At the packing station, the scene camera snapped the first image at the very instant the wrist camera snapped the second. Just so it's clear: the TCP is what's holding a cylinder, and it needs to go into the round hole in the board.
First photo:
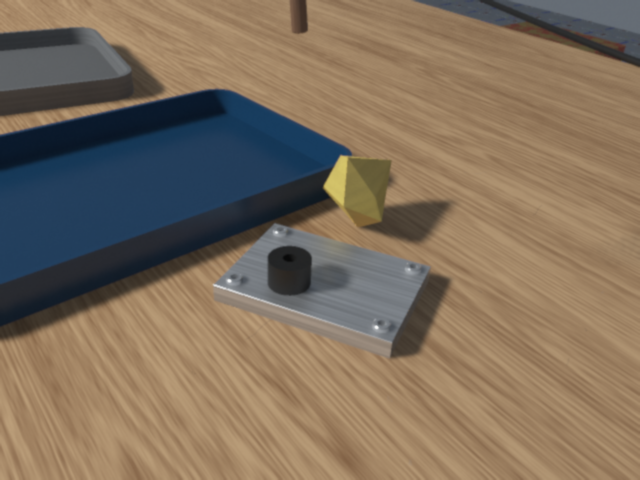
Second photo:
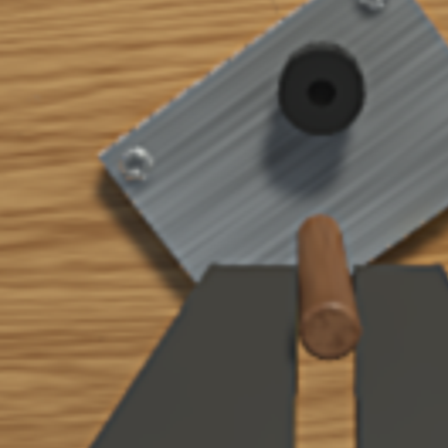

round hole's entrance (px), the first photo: [289, 257]
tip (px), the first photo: [299, 31]
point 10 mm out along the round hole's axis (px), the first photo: [290, 233]
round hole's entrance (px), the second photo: [321, 92]
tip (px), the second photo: [319, 235]
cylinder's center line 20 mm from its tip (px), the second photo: [324, 284]
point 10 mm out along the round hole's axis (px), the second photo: [321, 103]
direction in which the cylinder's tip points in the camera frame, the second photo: [-0.03, -0.01, 1.00]
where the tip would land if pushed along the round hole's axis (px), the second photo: [321, 102]
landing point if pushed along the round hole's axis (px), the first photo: [293, 256]
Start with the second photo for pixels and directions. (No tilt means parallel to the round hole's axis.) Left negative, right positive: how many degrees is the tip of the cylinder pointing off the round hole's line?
-2°
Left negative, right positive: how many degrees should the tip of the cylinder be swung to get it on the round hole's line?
2°
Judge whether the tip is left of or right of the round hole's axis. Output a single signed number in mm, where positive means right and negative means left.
0.1
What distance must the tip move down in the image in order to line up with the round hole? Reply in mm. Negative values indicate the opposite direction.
-1.6
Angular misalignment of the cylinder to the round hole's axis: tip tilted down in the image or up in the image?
down
